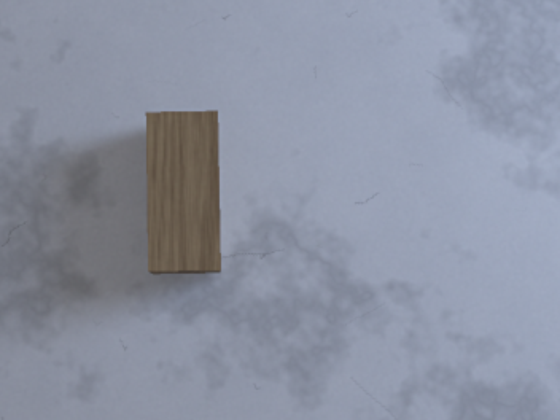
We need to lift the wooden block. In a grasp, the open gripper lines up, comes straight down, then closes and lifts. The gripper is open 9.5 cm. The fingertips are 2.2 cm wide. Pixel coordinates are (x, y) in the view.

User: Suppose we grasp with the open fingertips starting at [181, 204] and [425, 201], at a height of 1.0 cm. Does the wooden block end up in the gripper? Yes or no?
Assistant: No
